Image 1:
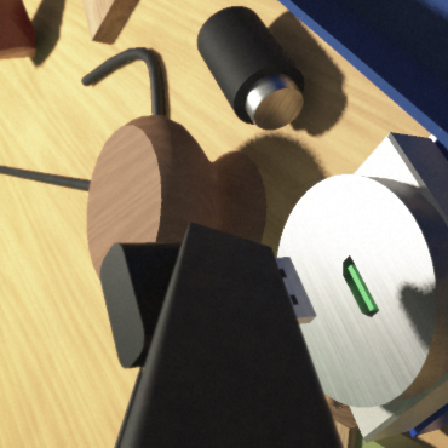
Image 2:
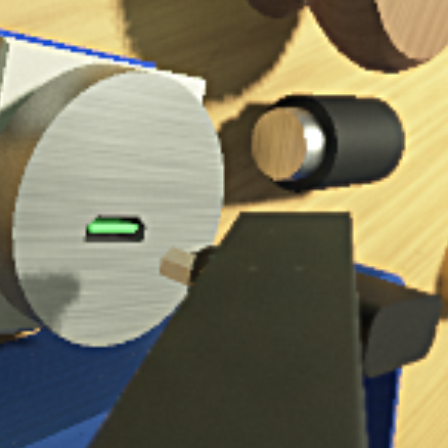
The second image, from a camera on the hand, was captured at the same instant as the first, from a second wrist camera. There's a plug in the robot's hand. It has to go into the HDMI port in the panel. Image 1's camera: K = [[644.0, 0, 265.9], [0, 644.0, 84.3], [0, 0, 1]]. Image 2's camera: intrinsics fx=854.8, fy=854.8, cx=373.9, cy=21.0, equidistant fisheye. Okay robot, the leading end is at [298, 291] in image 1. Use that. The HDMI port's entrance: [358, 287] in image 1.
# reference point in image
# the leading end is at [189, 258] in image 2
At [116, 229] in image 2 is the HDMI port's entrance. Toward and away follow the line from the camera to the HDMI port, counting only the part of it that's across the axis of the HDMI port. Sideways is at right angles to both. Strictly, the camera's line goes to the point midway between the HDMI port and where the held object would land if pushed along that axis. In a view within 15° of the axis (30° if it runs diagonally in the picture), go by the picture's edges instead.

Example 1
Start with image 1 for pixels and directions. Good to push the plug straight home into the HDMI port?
Yes. It's lined up and straight, so push it straight in.

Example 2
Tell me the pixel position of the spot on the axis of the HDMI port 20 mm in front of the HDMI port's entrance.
[291, 292]

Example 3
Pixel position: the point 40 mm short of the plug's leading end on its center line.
[123, 303]

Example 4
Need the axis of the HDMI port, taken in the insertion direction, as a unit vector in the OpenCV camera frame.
[0.78, 0.14, 0.61]

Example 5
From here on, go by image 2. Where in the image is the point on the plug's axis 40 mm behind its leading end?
[401, 333]

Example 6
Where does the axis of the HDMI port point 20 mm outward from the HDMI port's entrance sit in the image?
[198, 261]

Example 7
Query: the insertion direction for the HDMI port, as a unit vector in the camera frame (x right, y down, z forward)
[-0.85, -0.11, 0.52]

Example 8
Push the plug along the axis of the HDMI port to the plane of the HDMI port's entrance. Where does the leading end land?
[116, 229]

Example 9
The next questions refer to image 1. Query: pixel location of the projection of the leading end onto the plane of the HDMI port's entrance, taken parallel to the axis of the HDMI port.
[358, 287]
